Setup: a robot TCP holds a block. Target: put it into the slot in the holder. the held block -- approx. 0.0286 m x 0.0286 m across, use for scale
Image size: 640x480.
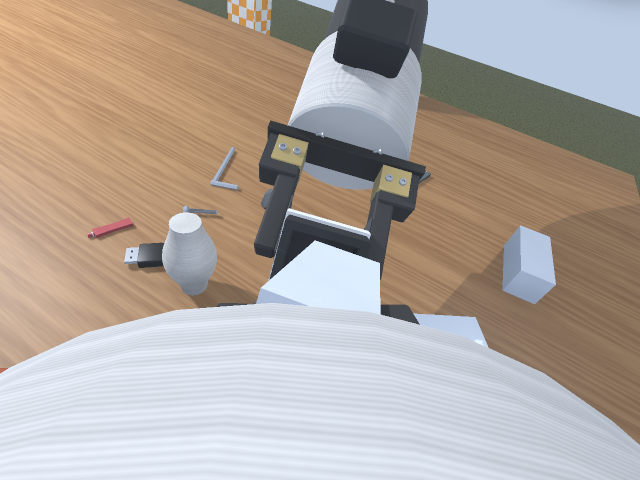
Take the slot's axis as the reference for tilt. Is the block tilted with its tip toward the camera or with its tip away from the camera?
It's tilted 2° with its tip away from the camera.

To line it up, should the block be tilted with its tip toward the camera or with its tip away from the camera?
Tilt it 2° with its tip toward the camera.

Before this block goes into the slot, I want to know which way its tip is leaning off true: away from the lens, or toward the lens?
Away from the lens

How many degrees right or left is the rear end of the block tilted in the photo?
9° left.

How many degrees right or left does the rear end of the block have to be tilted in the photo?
9° right.

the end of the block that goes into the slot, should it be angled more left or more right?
left

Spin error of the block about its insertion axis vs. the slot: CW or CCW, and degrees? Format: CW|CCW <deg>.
CW 2

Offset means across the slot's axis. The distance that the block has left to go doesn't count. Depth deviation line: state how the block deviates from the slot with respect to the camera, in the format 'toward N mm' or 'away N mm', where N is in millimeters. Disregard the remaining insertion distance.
away 1.3 mm

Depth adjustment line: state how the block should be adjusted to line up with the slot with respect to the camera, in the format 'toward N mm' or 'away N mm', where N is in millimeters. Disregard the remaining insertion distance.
toward 1.3 mm

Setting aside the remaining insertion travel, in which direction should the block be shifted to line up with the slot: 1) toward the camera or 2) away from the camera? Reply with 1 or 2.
1

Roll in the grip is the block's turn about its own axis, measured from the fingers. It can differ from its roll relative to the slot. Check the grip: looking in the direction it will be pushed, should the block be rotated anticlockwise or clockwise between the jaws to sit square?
It should be rotated anticlockwise between the jaws.

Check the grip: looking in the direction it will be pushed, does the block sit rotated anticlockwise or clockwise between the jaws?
It sits rotated clockwise between the jaws.

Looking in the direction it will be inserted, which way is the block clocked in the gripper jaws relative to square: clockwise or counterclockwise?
Clockwise

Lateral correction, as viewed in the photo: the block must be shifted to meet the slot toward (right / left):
Left

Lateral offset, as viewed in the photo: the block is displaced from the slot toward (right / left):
Right

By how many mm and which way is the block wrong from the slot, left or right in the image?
8.8 mm right
